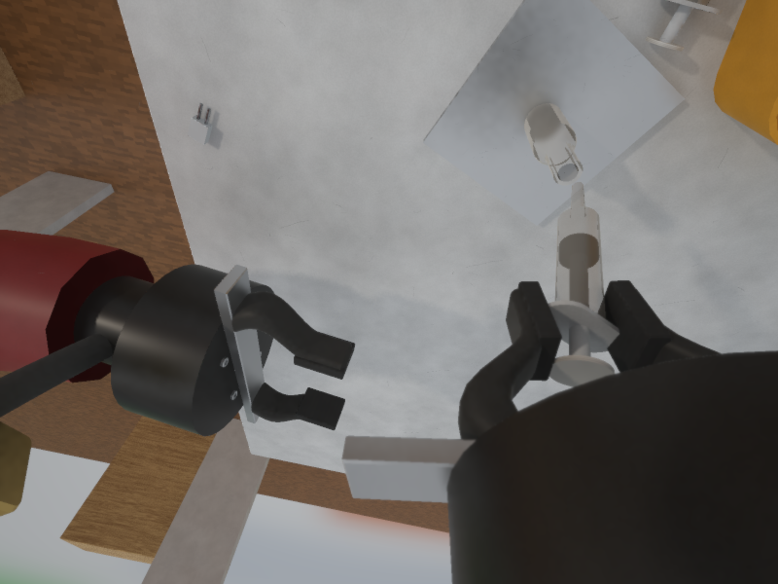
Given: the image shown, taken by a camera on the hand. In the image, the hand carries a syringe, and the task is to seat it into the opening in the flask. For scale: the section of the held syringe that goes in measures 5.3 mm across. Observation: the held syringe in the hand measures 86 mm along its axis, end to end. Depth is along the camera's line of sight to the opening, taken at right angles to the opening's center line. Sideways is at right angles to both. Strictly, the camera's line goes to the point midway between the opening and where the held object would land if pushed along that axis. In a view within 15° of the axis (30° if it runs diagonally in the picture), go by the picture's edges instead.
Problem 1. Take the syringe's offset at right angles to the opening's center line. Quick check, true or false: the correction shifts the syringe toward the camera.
True
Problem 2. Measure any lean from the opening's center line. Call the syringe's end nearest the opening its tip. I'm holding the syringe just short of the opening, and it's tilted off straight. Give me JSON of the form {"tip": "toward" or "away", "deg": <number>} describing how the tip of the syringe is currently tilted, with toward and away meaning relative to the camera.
{"tip": "toward", "deg": 3}
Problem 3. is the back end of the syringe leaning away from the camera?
yes
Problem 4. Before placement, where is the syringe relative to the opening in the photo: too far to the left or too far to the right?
It's too far to the right.
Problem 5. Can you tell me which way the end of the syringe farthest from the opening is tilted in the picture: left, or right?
Left
